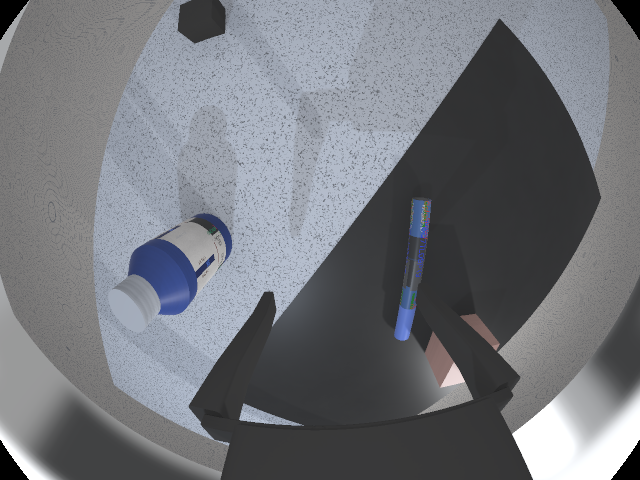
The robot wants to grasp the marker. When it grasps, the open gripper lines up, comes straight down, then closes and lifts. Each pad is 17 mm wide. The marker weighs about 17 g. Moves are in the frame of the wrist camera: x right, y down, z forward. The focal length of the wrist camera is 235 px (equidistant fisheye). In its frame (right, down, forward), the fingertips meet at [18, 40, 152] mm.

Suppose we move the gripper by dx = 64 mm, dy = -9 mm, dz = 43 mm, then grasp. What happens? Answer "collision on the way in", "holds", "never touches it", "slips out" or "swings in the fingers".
holds

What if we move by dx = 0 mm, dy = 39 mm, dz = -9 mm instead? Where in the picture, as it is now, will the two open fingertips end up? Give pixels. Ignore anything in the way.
[275, 357] and [416, 348]

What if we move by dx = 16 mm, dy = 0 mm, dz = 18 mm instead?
[301, 295] and [426, 287]

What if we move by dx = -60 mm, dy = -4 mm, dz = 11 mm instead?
[204, 288] and [331, 287]

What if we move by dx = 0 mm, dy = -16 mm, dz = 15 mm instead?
[278, 275] and [409, 268]

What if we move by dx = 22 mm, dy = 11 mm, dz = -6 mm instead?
[307, 319] and [445, 307]

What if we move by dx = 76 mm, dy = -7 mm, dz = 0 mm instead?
[386, 291] and [496, 277]
